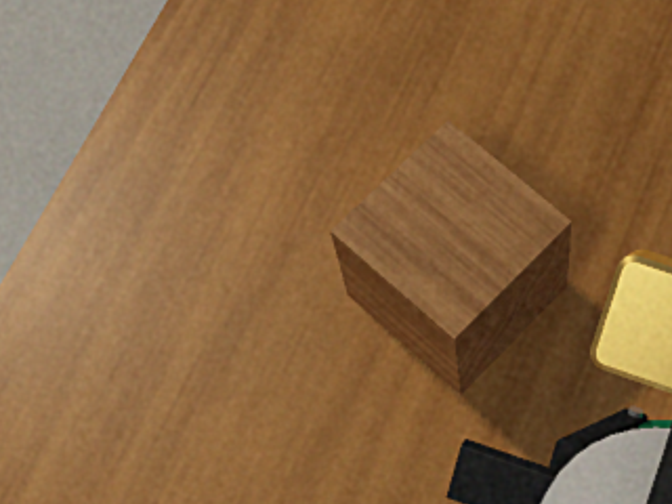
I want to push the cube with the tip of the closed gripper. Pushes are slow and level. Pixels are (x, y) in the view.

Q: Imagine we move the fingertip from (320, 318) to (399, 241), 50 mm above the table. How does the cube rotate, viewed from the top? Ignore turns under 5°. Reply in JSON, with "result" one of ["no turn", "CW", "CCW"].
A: {"result": "CW"}
